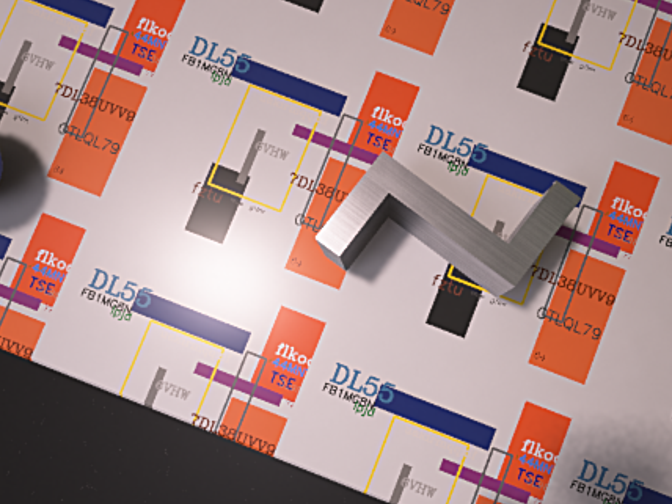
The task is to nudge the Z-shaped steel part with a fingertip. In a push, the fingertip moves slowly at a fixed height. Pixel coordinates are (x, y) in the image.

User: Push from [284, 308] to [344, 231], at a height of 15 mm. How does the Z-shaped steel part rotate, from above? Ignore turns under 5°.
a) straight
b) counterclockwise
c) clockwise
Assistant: c
